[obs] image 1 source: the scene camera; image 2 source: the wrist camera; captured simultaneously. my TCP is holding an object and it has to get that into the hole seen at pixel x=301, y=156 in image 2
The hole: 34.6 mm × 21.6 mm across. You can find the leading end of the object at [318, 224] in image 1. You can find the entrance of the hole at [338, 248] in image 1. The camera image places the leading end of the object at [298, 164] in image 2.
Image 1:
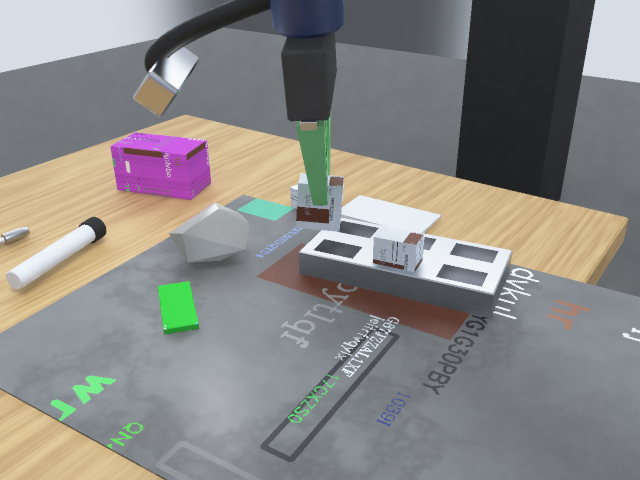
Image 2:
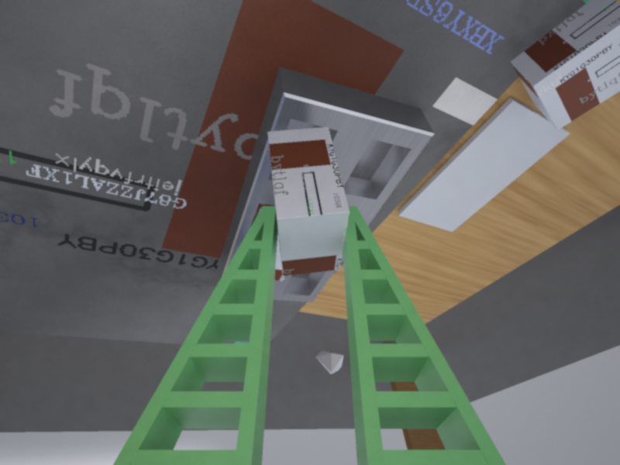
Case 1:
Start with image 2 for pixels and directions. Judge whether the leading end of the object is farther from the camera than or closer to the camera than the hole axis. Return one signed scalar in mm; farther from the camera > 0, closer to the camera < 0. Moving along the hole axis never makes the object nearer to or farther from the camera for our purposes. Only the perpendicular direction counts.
-16

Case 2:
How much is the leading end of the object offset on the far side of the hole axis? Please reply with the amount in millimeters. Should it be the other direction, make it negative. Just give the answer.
-16

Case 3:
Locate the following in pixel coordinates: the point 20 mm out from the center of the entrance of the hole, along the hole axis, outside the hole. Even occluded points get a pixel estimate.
[306, 187]

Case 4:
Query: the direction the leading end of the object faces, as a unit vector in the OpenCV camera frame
[-0.13, -0.81, 0.57]

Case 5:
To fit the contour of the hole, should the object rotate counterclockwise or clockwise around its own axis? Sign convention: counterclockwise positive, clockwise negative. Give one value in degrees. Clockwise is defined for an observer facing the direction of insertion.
-20.3

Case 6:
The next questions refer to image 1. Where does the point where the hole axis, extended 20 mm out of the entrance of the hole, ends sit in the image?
[338, 226]

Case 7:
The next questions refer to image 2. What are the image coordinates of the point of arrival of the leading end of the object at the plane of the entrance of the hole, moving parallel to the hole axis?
[292, 128]

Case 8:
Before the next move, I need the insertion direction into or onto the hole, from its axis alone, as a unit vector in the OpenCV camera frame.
[-0.12, -0.77, 0.62]

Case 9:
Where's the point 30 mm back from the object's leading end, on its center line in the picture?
[309, 227]

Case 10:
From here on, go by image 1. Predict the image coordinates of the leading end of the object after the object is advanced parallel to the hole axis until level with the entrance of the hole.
[318, 249]

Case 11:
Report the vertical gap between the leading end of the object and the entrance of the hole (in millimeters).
23 mm

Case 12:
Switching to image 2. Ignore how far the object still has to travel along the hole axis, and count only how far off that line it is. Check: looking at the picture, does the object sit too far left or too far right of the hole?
Too far left

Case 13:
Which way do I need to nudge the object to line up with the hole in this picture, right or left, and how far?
Right, 2 mm

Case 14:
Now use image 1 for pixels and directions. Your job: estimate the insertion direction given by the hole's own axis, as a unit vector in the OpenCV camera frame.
[0.01, 0.89, 0.47]

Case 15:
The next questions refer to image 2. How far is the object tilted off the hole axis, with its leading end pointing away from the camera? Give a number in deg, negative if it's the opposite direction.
-3.8

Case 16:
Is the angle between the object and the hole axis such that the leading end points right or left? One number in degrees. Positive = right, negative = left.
-0.2
